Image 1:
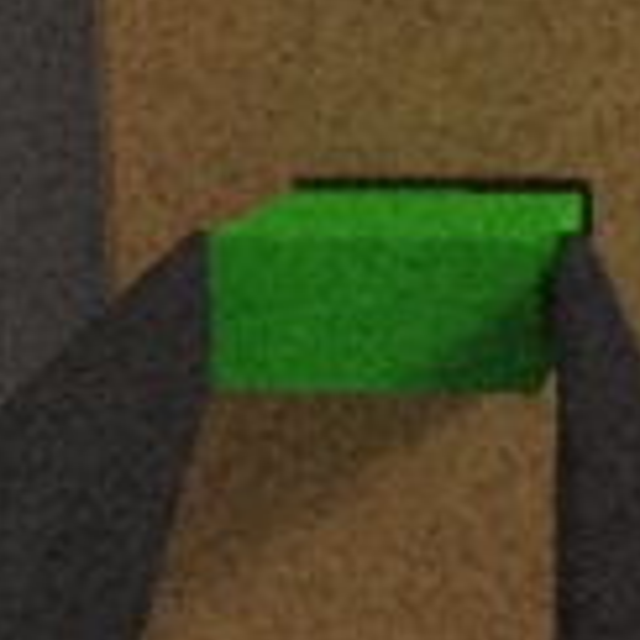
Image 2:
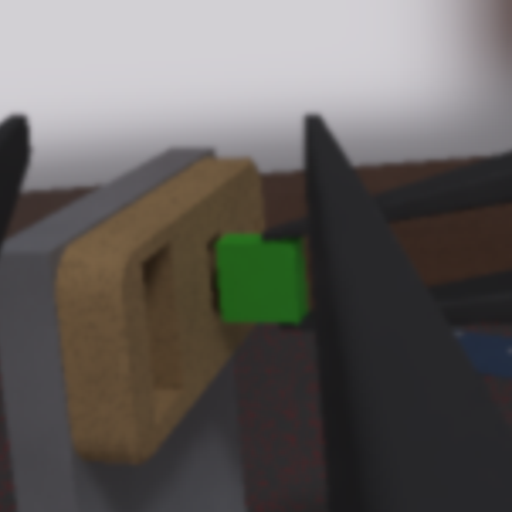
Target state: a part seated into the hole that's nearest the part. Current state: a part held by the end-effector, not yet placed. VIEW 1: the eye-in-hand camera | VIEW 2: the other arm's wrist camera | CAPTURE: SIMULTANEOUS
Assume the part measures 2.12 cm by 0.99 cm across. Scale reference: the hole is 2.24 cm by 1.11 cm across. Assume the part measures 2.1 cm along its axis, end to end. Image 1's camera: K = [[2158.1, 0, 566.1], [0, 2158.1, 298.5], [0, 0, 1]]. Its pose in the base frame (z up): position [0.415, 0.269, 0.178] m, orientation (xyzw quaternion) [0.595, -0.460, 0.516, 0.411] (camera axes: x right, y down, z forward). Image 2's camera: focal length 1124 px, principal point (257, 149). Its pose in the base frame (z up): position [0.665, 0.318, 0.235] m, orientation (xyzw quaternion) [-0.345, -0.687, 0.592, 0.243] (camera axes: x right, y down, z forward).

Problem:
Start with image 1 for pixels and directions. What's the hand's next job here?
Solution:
It's lined up and straight, so push it straight in.
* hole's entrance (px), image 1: (441, 251)
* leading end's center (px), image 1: (435, 260)
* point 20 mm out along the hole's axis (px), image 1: (383, 301)
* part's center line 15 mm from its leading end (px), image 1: (392, 298)
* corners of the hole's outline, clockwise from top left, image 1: (290, 175), (591, 177), (592, 328), (295, 323)
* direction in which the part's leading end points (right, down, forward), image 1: [0.13, -0.18, 0.97]
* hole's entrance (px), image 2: (216, 277)
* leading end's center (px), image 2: (224, 277)
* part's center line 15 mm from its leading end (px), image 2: (278, 277)
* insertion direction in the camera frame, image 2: [-0.96, 0.02, 0.28]
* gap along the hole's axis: 2 mm
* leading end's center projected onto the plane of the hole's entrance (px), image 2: (217, 276)
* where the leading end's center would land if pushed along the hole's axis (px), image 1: (440, 255)
